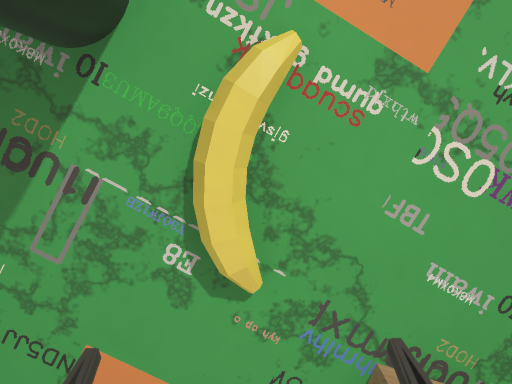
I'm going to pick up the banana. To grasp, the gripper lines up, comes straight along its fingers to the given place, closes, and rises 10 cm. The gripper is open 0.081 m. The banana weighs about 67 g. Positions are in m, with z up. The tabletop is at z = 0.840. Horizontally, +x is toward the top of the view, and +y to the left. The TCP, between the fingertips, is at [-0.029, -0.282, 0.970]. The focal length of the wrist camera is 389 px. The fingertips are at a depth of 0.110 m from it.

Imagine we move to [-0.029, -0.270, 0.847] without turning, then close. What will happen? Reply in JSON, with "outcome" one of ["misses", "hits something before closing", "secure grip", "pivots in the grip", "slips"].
{"outcome": "secure grip"}

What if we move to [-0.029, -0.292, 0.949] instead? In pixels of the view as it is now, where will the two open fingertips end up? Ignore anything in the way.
[152, 314] and [393, 307]

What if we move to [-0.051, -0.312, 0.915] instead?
[218, 321] and [403, 315]

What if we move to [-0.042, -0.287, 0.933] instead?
[150, 325] and [362, 318]

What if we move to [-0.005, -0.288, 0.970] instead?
[116, 270] and [414, 262]
